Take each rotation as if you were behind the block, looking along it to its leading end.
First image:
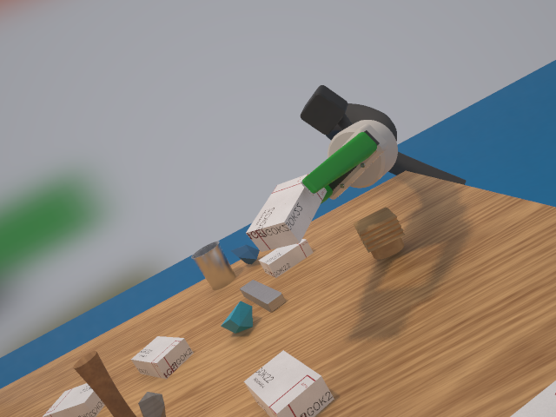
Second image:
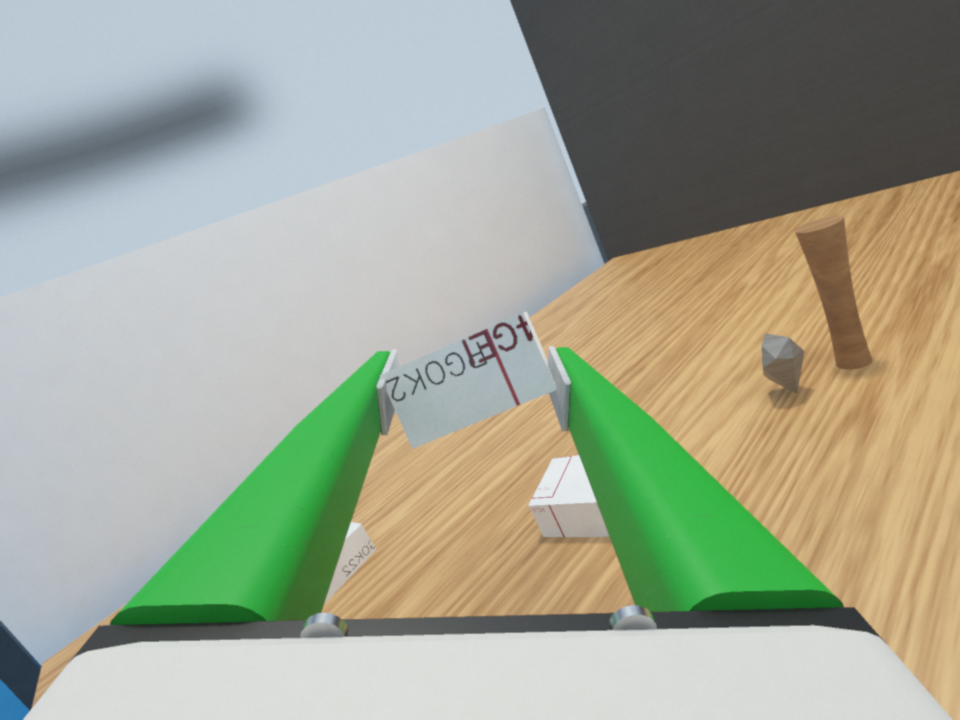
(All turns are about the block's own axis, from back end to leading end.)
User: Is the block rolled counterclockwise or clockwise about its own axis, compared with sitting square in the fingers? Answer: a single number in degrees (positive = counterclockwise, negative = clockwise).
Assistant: 22.6
